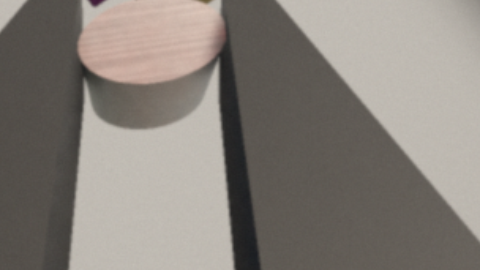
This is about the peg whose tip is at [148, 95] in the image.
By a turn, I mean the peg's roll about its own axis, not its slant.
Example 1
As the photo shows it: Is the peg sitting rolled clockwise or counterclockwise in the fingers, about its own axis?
counterclockwise
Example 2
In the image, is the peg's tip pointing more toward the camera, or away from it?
away
